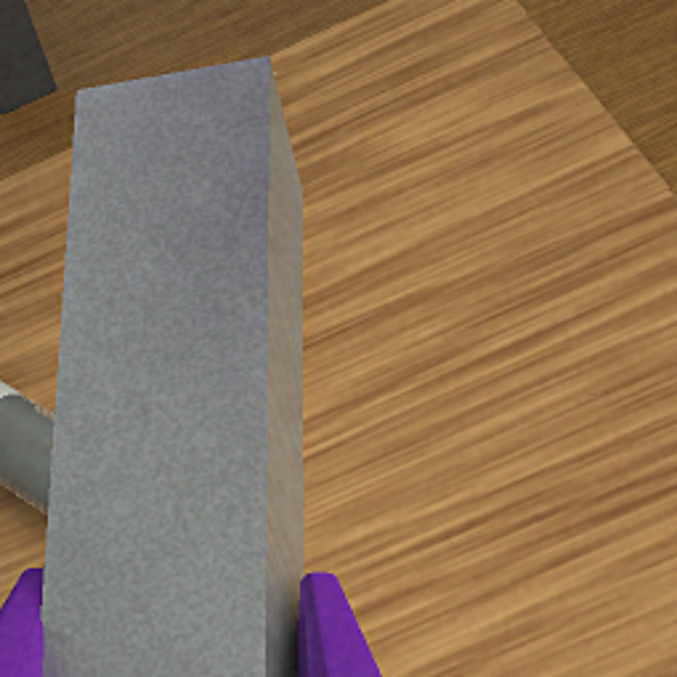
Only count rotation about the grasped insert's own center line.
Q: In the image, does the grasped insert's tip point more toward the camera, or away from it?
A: away
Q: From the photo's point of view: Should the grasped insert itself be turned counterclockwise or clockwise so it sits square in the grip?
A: clockwise
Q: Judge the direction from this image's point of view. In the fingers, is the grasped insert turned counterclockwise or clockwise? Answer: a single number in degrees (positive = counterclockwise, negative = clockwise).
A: 13
